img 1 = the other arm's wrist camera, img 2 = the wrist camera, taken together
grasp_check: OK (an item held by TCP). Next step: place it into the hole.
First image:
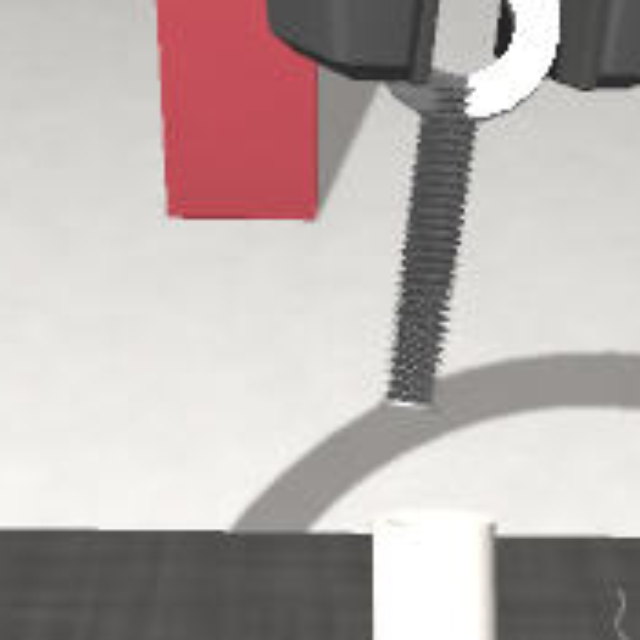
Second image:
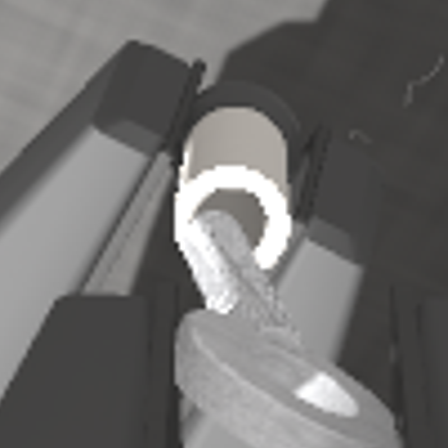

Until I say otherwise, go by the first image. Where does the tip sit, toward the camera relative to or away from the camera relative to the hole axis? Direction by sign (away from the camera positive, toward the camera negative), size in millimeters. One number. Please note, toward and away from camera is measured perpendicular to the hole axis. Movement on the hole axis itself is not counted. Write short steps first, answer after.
The first image: tip at [408, 407], hole at [433, 519]
The second image: tip at [212, 240], hole at [231, 223]
Let g be the gap along the axis, d the offset away from the first image's camera, and s the offset to the right in the first image
s ≈ -1.8 mm
In the first image it looks 8.6 mm out along the axis: 0.99 g + 0.17 d = 8.6
In the second image it looks 1.4 mm out along the axis: 0.31 g - 0.88 d + 0.36 s = 1.4
Solving: g = 8.6 mm, d = 0.7 mm
Answer: +0.7
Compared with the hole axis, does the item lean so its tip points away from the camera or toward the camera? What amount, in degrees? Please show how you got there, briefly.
If it were straight, the item would be seen about 84° from end-on
It's seen about 89° from end-on
Its rear end leans 89 - 84 = 5° away from the camera, so its tip points toward the camera
Answer: Toward, 5°
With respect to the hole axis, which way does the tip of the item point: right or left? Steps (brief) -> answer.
Tip at [408, 407]
30 mm back along its center line: [460, 39]
If it were straight, that would be at [402, 30]
The difference has a component of 57.9 px right
At about 12.36 px/mm, that's 57.9 / 12.36 = 4.7 mm
Its rear end leans asin(4.7 / 30) = 9° that way, so its tip points left
Answer: Left
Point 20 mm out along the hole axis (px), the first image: [428, 262]
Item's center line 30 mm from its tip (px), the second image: [283, 390]
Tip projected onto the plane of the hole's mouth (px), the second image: [216, 206]
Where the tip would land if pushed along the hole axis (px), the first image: [410, 517]
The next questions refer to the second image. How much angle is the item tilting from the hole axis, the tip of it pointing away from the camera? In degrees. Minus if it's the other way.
+2
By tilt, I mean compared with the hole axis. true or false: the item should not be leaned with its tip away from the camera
true
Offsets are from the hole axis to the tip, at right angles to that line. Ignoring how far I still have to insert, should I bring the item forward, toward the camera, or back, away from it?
I should bring it back.
